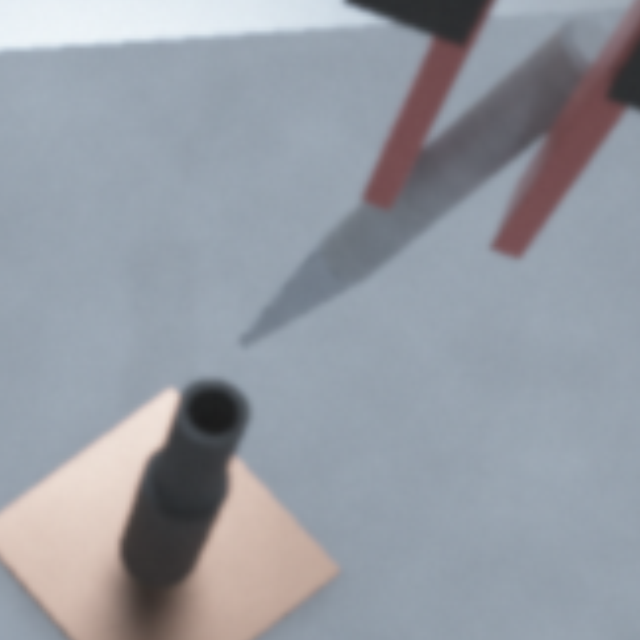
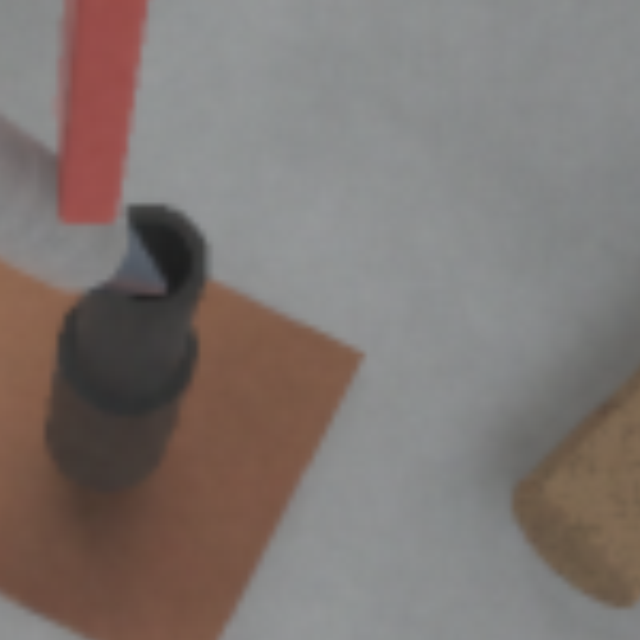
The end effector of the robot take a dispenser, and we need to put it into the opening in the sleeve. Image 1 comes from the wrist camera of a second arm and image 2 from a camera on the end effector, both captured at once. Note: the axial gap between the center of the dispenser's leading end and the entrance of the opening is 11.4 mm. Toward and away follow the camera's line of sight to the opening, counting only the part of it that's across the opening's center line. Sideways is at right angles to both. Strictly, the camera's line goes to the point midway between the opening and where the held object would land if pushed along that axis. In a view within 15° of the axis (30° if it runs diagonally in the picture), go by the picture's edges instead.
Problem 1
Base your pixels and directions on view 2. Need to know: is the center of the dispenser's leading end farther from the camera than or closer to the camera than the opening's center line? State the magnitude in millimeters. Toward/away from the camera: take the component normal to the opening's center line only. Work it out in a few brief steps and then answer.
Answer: View 2: leading end at (158, 287), opening at (149, 260)
View 1: leading end at (243, 343), opening at (213, 411)
Let g be the gap along the axis, d the offset away from view 2's camera, and s the offset to the right in view 2
s ≈ 1.6 mm
In view 2 it looks -2.3 mm out along the axis: 0.38 g + 0.93 d - 0.01 s = -2.3
In view 1 it looks 11.8 mm out along the axis: 0.48 g - 0.84 d + 0.25 s = 11.8
Solving: g = 11.3 mm, d = -7.1 mm
Answer: closer, 7.1 mm

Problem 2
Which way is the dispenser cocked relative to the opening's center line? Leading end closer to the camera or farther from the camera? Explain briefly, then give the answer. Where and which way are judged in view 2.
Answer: Leading end at (158, 287)
30 mm back along its center line: (67, 231)
If it were straight, that would be at (193, 157)
The difference has a component of 90.3 px closer to the camera
At about 11.3 px/mm, that's 90.3 / 11.3 = 8.0 mm
Its top leans asin(8.0 / 30) = 15° that way, so its leading end points farther from the camera
Answer: farther
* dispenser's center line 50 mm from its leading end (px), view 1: (450, 168)
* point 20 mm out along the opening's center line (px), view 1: (235, 353)
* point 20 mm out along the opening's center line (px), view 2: (168, 180)
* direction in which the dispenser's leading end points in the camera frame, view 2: [0.34, -0.01, 0.94]
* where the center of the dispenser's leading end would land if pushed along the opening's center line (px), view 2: (147, 327)
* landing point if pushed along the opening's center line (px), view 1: (229, 376)

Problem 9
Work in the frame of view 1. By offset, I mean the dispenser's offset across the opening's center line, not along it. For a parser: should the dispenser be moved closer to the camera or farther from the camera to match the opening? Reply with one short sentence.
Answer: It should be moved closer to the camera.

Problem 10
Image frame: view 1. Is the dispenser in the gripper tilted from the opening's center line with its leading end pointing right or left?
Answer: left
